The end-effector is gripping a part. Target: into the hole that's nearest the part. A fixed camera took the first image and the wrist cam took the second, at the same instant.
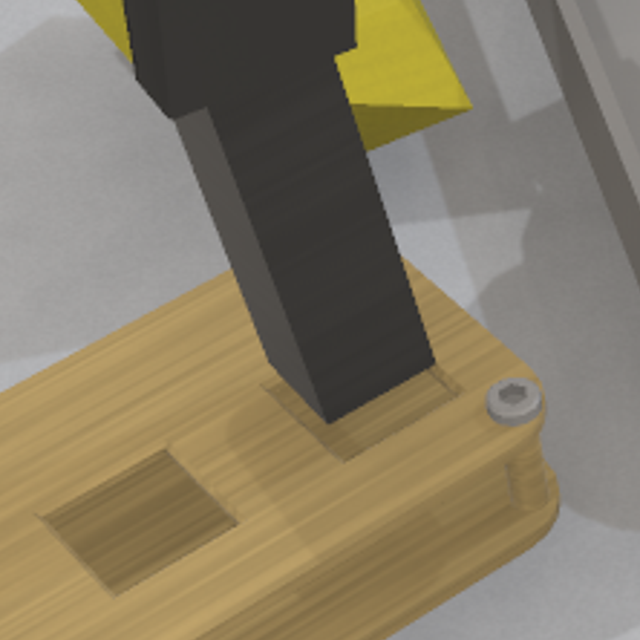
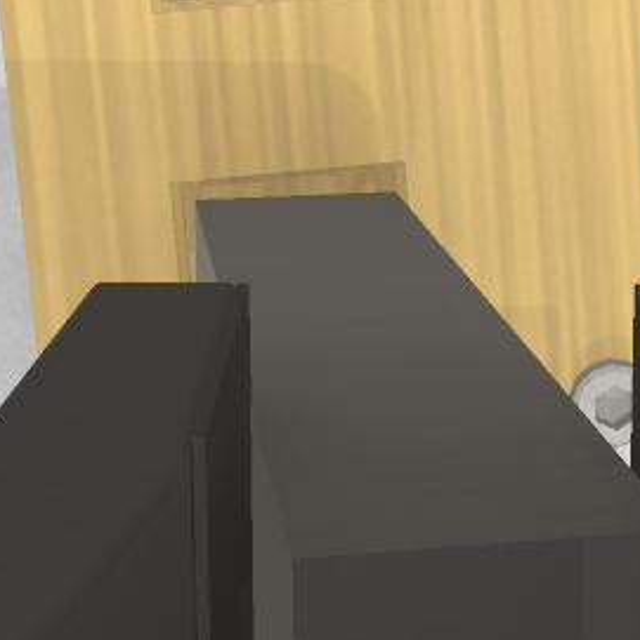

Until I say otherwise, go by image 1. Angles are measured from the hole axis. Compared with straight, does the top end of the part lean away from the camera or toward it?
away
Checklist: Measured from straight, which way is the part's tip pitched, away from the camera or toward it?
The tip is pitched 4° toward the camera.
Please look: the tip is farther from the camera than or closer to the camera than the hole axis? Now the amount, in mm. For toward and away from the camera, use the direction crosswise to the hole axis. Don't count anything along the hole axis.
closer, 0.3 mm
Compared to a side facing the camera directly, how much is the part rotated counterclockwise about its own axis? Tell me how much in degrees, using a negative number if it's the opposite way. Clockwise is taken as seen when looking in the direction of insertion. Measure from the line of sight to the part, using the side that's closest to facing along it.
16
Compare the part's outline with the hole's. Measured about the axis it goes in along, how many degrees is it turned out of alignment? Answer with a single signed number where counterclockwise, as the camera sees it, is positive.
-4 degrees
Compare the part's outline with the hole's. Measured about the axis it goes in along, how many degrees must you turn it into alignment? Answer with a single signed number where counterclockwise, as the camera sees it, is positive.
+4 degrees
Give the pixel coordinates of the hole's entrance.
(362, 387)
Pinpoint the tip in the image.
(352, 363)
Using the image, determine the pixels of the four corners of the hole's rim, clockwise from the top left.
(267, 384), (380, 320), (458, 390), (344, 457)
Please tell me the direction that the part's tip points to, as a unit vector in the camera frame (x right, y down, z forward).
[0.13, 0.68, 0.72]
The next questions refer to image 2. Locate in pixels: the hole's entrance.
(298, 285)
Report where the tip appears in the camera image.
(297, 294)
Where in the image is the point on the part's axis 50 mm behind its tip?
(395, 516)
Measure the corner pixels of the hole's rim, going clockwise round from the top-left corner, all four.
(180, 191), (396, 171), (413, 376), (201, 398)
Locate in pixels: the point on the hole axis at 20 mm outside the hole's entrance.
(299, 369)
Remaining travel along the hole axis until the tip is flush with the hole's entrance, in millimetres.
4.6 mm
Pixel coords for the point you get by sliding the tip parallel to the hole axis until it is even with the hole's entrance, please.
(297, 277)
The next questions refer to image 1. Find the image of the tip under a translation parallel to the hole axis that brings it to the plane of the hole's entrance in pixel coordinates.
(358, 390)
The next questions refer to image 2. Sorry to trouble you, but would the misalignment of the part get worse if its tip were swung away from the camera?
Yes
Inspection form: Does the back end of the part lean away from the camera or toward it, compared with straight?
The back end leans 4° toward the camera.
